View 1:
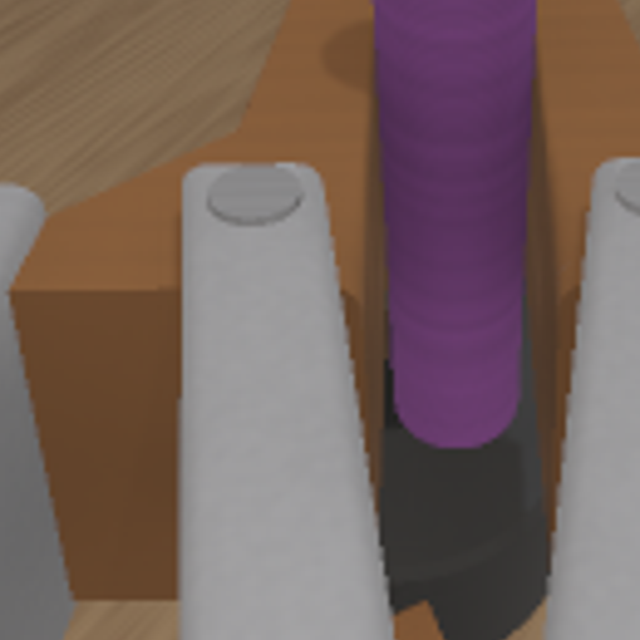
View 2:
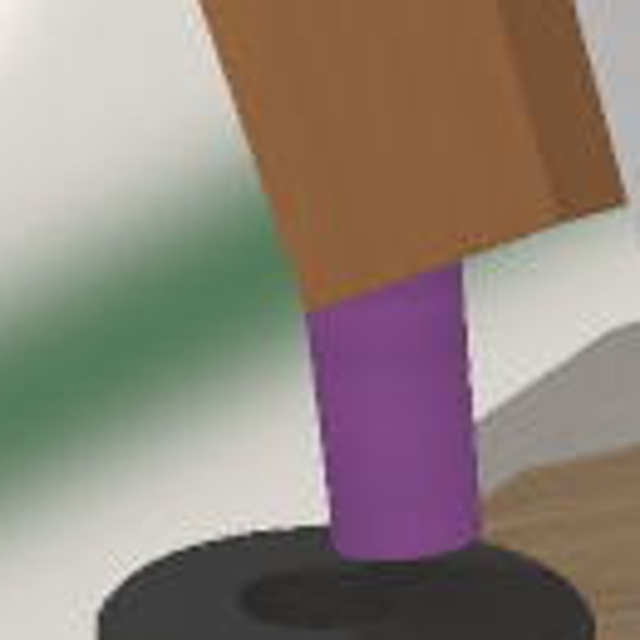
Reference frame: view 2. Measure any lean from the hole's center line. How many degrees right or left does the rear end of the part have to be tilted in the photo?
7° right.

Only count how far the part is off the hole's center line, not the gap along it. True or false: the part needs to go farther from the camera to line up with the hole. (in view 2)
False

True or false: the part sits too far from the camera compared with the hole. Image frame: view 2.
True

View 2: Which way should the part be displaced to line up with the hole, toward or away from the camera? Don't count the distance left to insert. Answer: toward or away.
toward

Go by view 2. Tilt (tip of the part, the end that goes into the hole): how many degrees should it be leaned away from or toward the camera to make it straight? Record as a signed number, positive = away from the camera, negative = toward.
3°

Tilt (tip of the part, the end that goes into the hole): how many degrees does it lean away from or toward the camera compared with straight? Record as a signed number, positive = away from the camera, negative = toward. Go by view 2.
-3°

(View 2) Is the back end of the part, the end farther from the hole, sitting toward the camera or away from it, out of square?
Away from it

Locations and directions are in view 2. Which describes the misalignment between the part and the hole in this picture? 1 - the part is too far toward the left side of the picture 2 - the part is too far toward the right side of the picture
2
